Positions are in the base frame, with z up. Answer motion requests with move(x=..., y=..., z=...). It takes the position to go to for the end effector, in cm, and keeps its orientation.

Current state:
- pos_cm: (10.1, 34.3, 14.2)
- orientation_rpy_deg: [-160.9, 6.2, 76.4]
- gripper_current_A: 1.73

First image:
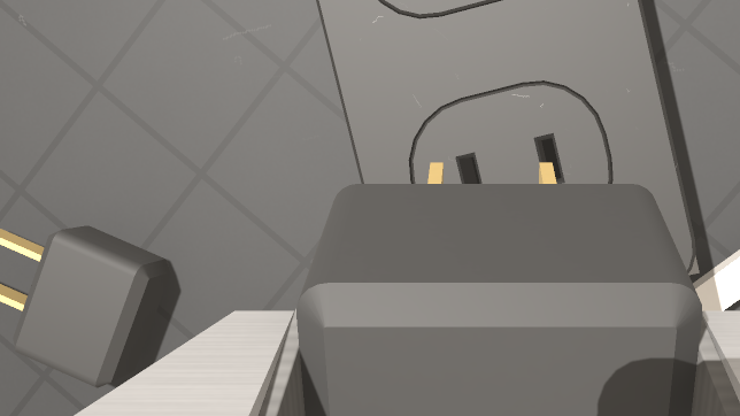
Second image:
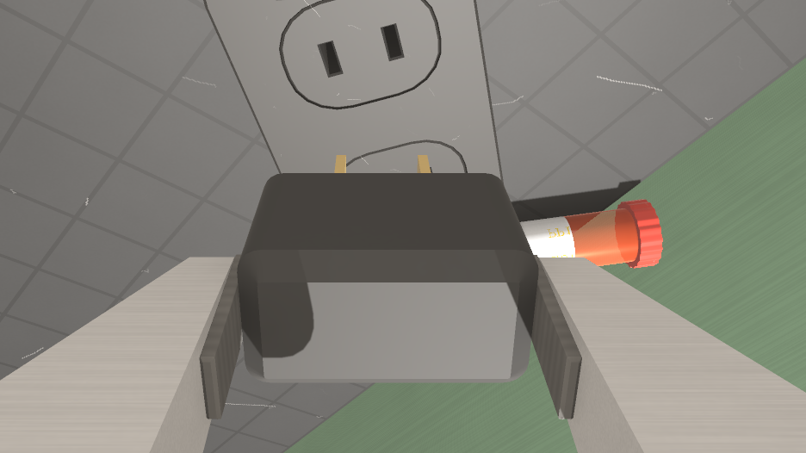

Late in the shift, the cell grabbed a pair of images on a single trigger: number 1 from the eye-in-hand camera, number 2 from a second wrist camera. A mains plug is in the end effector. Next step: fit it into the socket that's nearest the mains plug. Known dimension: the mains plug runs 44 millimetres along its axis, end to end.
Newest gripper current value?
1.73 A
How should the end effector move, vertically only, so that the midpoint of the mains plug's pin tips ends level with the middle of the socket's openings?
move(x=10.1, y=34.3, z=10.4)
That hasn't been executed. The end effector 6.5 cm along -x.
move(x=3.6, y=34.3, z=14.2)
